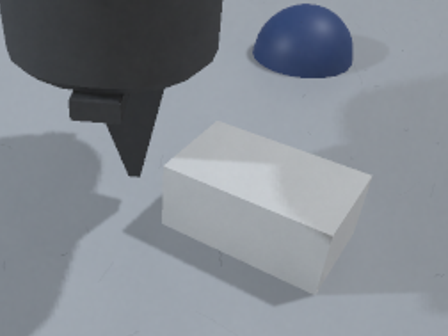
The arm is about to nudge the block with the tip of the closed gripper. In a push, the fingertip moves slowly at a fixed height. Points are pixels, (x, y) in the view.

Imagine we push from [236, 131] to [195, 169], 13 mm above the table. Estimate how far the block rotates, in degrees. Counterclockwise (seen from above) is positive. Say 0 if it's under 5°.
28
